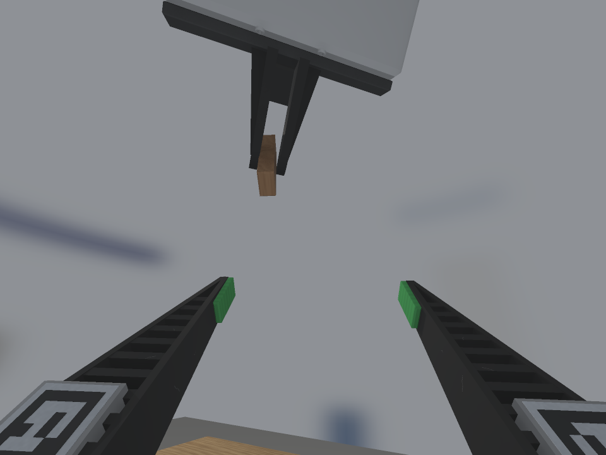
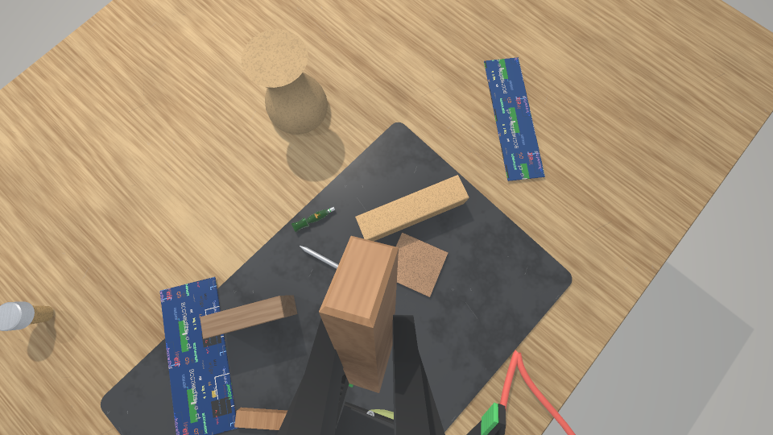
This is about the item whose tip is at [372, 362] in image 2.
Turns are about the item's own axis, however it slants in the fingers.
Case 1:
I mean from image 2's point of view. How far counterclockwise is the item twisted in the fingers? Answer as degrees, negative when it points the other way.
-16
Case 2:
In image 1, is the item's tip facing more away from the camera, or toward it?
Toward
